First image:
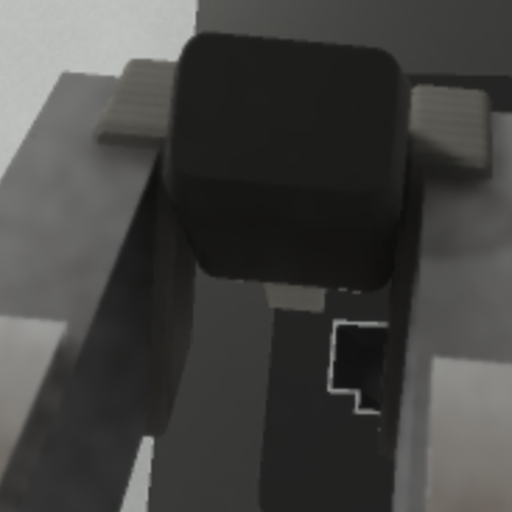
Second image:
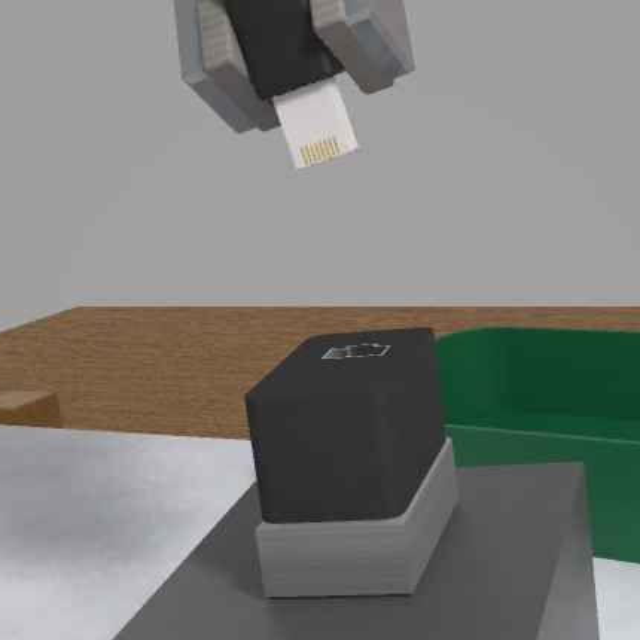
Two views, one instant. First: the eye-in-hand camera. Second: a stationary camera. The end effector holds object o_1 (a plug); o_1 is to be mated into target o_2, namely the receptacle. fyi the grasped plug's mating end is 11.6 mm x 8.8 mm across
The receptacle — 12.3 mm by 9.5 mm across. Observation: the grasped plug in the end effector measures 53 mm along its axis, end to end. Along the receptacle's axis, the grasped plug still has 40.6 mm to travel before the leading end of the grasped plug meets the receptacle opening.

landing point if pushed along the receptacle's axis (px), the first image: (387, 324)
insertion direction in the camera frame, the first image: [0.20, 0.20, 0.96]

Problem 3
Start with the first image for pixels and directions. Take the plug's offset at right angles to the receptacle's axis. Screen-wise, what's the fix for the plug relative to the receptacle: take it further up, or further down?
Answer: Take it further down on the screen.

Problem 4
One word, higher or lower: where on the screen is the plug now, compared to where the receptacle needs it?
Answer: higher

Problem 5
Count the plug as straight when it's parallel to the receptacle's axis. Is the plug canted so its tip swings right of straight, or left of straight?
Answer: Left

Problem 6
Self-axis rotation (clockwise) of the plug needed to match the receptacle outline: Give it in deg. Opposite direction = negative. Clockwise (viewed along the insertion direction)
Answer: -1
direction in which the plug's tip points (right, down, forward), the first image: [-0.02, 0.18, 0.98]
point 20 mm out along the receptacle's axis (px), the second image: (343, 257)
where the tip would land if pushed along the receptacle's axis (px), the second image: (353, 356)

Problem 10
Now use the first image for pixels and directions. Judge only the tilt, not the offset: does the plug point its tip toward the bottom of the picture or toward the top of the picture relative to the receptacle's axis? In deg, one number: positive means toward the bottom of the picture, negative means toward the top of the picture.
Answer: -1

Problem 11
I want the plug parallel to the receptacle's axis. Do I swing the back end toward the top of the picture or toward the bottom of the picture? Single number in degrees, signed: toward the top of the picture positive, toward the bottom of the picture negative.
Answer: 1
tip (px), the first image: (302, 252)
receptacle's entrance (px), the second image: (356, 352)
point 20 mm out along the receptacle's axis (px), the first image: (349, 329)
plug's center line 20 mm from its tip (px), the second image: (294, 61)
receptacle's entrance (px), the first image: (387, 359)
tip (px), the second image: (328, 159)
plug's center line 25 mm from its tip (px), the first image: (295, 196)

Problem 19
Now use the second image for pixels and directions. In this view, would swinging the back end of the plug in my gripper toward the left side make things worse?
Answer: Yes

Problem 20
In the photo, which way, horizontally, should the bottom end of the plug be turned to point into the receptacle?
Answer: Left
